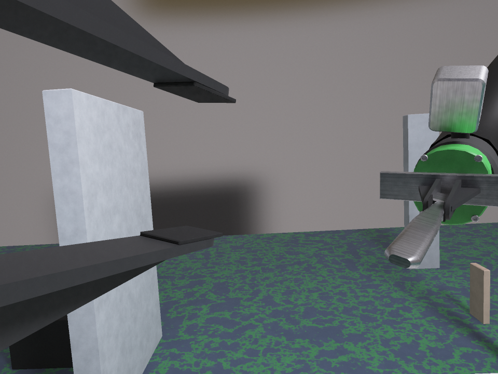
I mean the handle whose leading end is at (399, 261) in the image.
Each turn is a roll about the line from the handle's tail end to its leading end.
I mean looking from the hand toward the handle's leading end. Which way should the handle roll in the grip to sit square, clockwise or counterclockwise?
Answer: Clockwise
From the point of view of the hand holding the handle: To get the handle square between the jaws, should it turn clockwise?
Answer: Yes
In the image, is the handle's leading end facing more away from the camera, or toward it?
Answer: Toward
